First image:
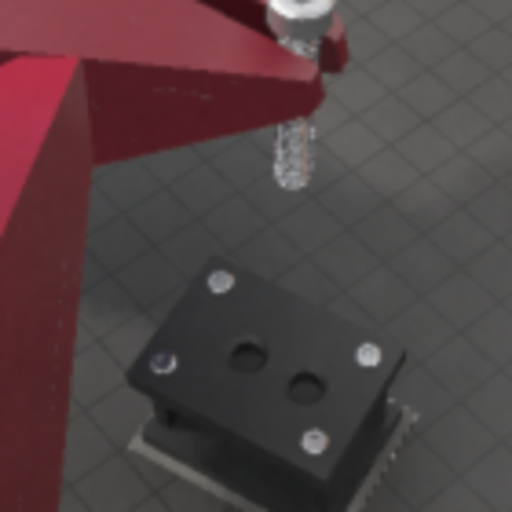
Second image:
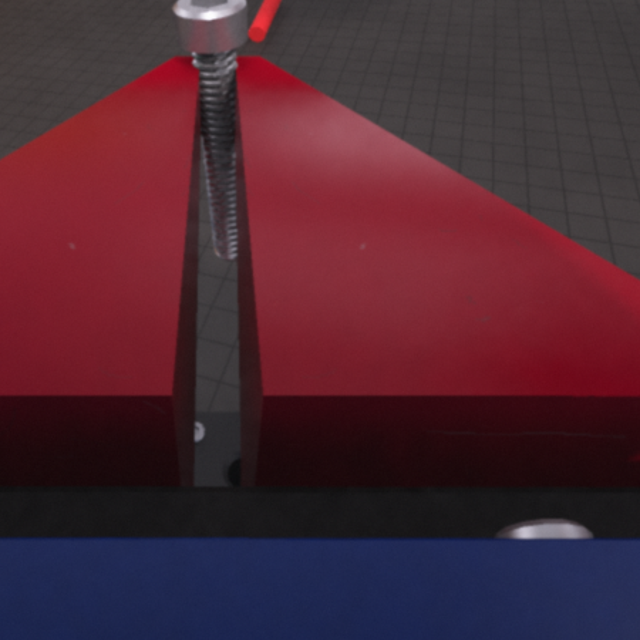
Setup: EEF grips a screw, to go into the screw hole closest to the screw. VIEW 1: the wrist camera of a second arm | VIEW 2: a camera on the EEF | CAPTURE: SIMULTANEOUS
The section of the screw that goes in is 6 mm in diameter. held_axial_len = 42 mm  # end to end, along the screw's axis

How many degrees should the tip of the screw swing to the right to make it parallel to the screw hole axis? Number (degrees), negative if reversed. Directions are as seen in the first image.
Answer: 3

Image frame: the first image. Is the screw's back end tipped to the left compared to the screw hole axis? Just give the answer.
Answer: no
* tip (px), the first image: [292, 175]
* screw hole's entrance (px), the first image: [305, 384]
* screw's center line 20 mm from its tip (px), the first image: [296, 95]
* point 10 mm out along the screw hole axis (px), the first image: [303, 359]
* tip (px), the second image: [232, 248]
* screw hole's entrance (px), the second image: [242, 471]
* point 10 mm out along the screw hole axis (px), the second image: [241, 447]
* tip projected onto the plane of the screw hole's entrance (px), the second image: [242, 472]
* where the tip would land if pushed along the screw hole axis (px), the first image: [303, 383]

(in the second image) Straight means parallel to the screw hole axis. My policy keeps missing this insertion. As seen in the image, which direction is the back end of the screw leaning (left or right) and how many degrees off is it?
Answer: Left, 2 degrees

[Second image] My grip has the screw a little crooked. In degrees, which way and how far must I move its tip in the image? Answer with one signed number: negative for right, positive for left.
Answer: 2°

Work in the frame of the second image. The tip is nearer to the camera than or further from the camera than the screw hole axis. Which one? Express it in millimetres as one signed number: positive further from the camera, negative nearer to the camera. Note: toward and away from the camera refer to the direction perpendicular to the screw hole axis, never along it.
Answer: -0.3
